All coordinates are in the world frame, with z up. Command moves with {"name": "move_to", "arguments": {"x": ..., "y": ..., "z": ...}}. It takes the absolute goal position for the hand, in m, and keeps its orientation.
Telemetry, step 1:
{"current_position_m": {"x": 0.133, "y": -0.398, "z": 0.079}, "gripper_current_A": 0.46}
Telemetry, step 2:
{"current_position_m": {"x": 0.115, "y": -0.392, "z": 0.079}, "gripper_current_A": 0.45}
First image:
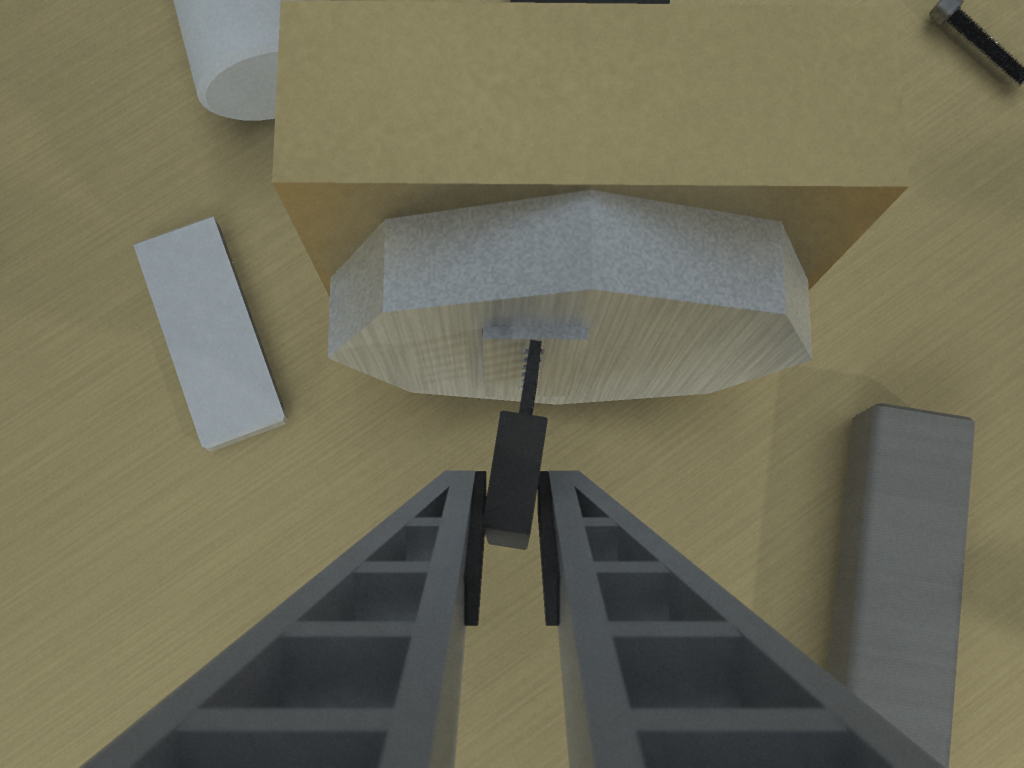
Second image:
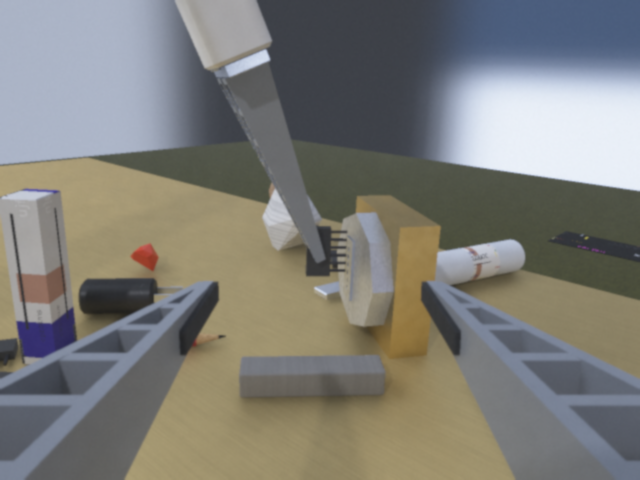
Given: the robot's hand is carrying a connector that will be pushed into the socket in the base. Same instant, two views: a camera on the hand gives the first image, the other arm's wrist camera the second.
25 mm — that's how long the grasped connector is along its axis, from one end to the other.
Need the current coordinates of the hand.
{"x": 0.115, "y": -0.392, "z": 0.079}
